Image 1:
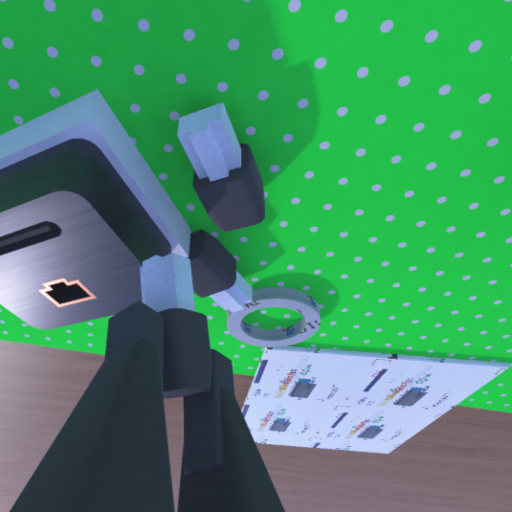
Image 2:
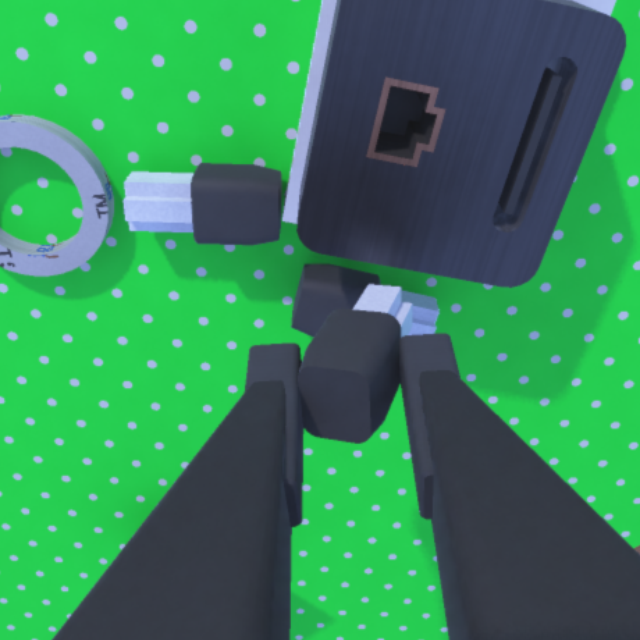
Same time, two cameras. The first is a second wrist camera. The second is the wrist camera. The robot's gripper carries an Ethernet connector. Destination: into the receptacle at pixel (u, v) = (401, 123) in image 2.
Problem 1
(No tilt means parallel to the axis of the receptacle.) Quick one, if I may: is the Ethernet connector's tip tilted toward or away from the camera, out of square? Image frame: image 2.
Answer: Away

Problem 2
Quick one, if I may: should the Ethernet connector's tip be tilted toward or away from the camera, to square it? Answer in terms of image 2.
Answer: Toward

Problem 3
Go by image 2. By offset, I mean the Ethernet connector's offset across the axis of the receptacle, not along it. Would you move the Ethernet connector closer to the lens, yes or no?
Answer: Yes

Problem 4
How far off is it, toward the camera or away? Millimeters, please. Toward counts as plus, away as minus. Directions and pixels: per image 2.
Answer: -35.8 mm

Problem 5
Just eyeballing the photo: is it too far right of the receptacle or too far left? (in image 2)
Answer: It's too far left.

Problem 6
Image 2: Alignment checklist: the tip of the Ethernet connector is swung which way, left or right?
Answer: right

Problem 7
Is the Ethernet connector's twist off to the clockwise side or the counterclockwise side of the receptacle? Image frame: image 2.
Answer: counterclockwise

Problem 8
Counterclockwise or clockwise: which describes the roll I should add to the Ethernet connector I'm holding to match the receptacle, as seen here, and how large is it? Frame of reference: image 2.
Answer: Clockwise, 16°.
